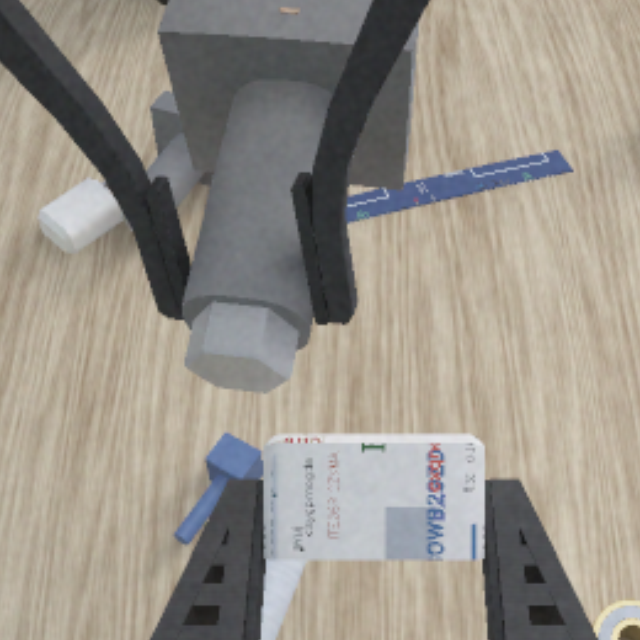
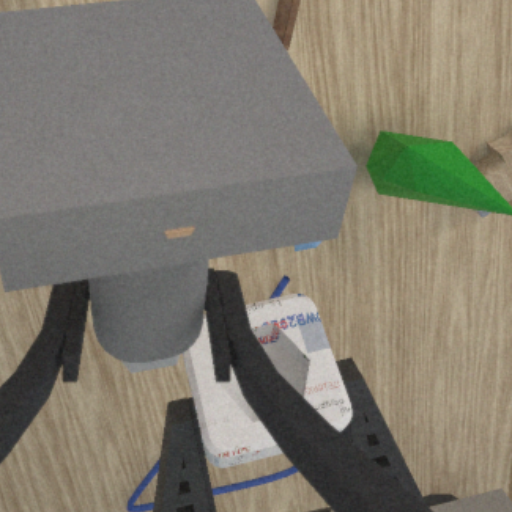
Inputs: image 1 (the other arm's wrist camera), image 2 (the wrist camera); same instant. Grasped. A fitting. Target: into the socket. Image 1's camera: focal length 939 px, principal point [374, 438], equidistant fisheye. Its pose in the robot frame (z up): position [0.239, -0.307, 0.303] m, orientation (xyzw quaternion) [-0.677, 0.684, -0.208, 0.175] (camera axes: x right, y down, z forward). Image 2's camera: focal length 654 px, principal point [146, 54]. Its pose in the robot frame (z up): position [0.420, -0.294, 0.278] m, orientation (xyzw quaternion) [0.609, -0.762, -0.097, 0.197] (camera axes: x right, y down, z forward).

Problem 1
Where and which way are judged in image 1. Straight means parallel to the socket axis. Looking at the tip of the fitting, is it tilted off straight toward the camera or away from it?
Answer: Toward

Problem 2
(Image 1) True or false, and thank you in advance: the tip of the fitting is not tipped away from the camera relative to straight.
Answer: True

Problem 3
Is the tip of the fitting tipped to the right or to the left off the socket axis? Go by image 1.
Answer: left

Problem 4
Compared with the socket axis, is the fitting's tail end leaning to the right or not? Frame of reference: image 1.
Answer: yes

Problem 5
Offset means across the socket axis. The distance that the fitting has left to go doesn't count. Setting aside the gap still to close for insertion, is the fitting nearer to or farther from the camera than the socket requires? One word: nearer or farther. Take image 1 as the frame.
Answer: farther

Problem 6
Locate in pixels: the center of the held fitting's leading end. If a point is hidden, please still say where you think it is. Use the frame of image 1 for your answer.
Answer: [236, 374]

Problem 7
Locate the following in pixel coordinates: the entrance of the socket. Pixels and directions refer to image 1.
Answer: [374, 441]

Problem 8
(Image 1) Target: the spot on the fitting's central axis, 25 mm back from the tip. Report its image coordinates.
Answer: [264, 232]

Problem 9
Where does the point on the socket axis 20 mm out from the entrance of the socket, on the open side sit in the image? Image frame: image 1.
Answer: [374, 301]

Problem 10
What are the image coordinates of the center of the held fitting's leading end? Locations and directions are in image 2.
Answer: [146, 334]

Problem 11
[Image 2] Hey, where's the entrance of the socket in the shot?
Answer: [264, 370]

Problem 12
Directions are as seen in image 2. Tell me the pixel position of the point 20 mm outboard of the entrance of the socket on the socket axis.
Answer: [271, 342]

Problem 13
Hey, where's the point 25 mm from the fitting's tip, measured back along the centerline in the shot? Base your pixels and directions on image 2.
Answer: [146, 252]

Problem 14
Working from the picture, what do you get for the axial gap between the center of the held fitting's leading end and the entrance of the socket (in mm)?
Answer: 10.9

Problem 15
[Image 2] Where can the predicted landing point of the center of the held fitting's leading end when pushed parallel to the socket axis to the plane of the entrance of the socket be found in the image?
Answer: [150, 349]

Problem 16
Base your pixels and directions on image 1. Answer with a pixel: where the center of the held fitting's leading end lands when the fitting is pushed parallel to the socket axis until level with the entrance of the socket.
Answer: [235, 445]
